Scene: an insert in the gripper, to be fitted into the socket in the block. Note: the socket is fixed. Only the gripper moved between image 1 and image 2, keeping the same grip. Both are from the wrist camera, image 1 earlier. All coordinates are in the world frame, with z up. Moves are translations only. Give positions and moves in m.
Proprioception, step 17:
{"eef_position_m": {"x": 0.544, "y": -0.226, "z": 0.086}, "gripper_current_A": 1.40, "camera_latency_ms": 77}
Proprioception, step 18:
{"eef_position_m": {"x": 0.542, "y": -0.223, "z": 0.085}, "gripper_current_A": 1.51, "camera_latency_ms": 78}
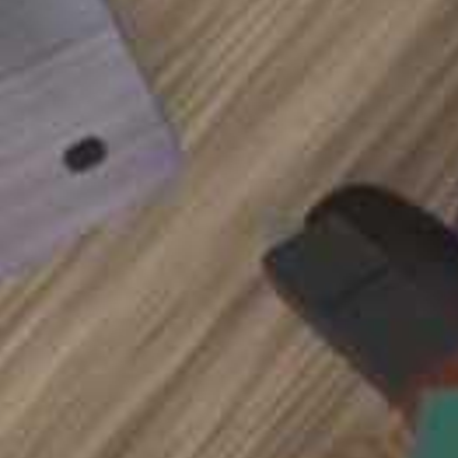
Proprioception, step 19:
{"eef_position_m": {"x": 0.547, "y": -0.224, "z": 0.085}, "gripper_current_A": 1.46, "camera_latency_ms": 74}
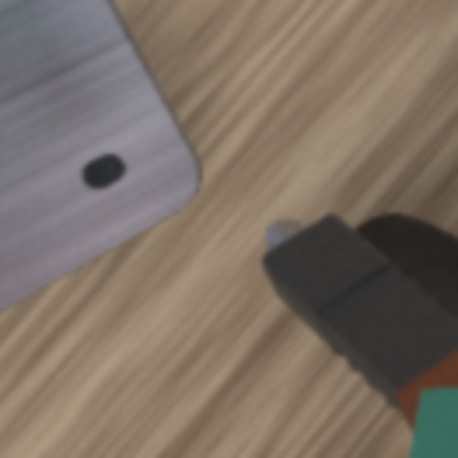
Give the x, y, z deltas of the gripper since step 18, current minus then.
{"x": 0.005, "y": -0.001, "z": 0.000}

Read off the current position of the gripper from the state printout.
{"x": 0.547, "y": -0.224, "z": 0.085}

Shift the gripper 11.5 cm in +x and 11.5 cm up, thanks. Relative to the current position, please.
{"x": 0.115, "y": 0.000, "z": 0.115}

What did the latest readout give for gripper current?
1.46 A
